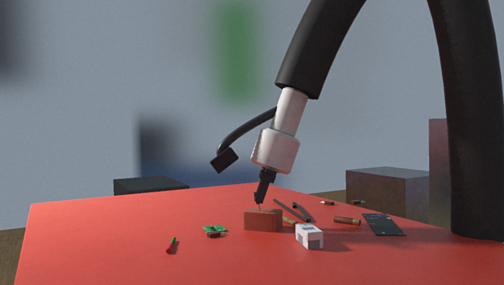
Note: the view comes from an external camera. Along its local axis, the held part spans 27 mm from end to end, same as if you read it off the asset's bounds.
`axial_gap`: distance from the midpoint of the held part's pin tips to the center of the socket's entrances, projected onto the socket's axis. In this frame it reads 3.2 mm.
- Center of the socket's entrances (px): x=259, y=210
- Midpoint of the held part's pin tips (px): x=259, y=208
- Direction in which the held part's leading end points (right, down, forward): [0.24, 0.94, 0.22]
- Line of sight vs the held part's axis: 68°
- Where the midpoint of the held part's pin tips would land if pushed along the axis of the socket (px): x=259, y=210
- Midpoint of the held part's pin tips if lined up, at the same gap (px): x=259, y=208
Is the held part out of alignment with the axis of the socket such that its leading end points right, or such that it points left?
Right
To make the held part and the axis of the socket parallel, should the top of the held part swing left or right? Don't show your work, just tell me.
Right
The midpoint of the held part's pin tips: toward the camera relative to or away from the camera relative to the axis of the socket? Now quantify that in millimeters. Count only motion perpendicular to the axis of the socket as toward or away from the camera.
Hard to tell from this view: somewhere between 4.0 mm toward and 26.0 mm away. I'd look again from closer, or from another side.
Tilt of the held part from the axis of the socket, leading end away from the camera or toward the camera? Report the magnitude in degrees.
Unclear from this view: probably between 31° toward and 21° away. A closer look or another angle would help.
